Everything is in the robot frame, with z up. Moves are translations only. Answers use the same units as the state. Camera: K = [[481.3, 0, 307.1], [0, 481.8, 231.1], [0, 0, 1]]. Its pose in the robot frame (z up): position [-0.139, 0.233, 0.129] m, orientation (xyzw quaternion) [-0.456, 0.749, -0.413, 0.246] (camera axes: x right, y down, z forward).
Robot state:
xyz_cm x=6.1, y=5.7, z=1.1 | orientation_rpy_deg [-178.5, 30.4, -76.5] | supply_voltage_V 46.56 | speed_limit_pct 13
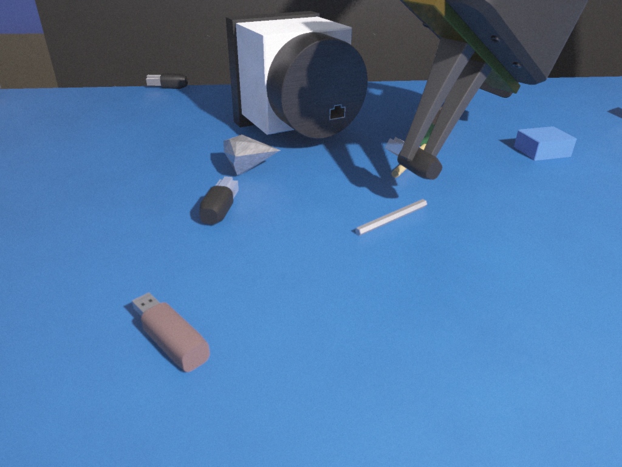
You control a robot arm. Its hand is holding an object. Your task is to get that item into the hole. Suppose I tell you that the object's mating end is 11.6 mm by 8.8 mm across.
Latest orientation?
[-178.5, 30.4, -76.5]
